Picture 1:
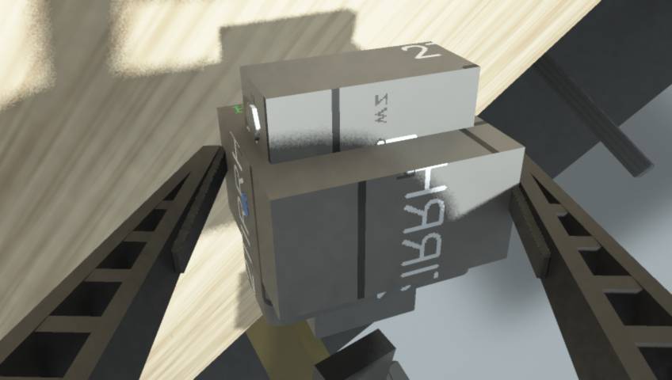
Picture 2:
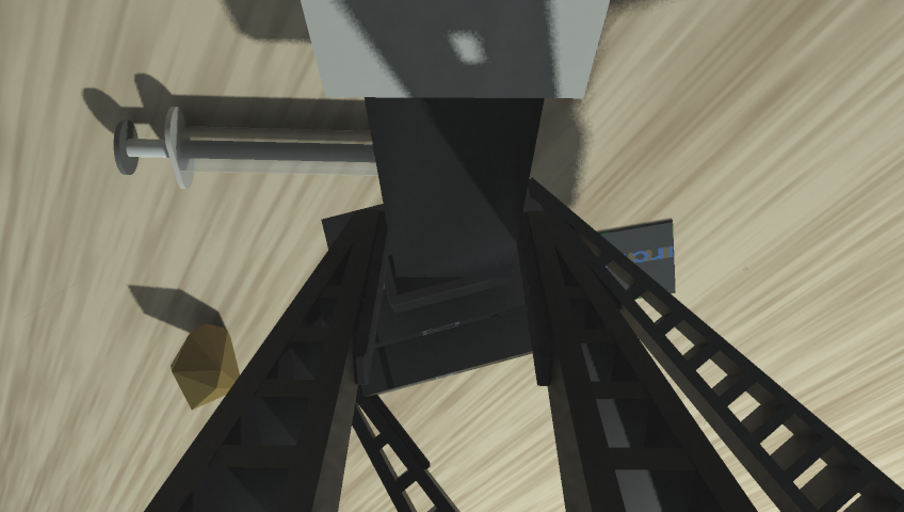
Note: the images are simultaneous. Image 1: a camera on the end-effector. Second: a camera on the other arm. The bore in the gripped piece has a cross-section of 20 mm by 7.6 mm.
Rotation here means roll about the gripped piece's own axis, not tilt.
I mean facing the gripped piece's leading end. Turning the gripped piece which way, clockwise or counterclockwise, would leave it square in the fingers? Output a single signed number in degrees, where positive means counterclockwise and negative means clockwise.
24

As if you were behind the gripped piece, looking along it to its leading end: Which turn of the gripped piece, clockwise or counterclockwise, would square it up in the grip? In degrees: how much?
clockwise, 24 deg
